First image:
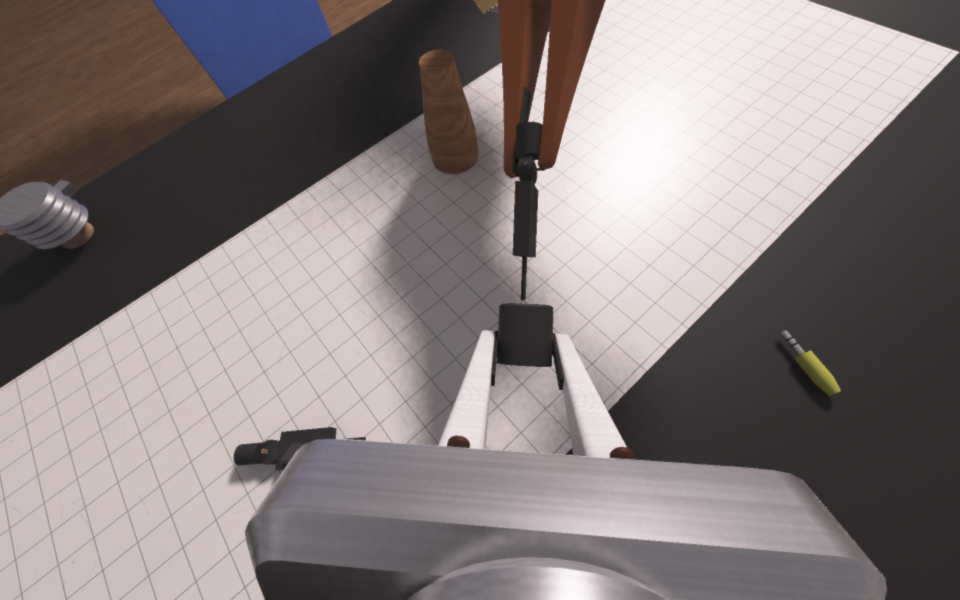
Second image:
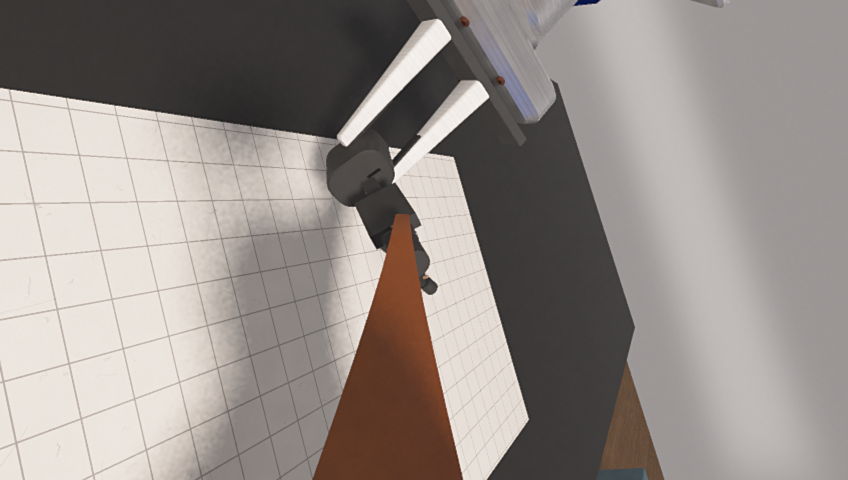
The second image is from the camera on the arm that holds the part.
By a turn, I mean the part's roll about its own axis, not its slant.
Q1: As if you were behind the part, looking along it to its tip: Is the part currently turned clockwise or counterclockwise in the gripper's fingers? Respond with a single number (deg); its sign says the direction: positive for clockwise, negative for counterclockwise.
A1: -22
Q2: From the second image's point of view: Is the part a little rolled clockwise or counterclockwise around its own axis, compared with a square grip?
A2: counterclockwise
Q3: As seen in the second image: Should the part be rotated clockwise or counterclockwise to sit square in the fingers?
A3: clockwise
